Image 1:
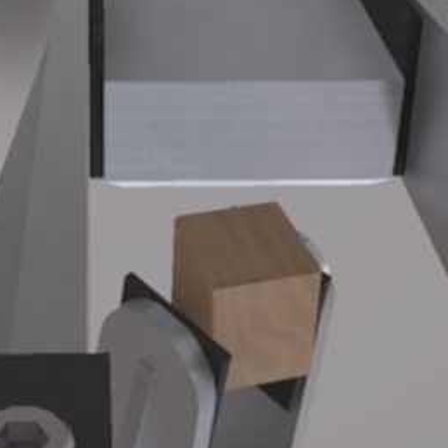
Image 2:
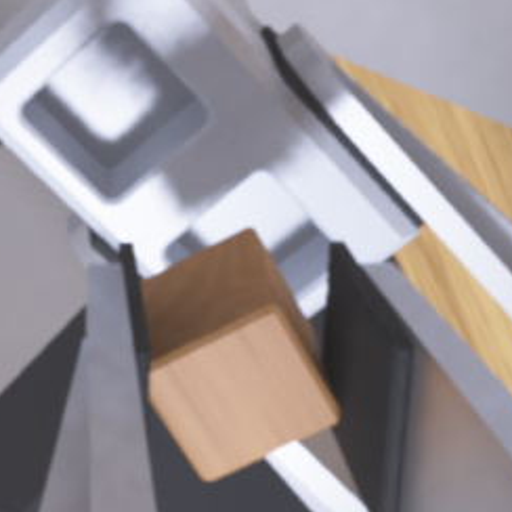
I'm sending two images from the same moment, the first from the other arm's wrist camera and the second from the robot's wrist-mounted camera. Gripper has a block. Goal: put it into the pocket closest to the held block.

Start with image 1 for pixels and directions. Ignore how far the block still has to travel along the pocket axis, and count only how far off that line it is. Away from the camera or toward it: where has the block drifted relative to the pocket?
Away from it

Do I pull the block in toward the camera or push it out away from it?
Pull it in toward the camera, 10 mm.
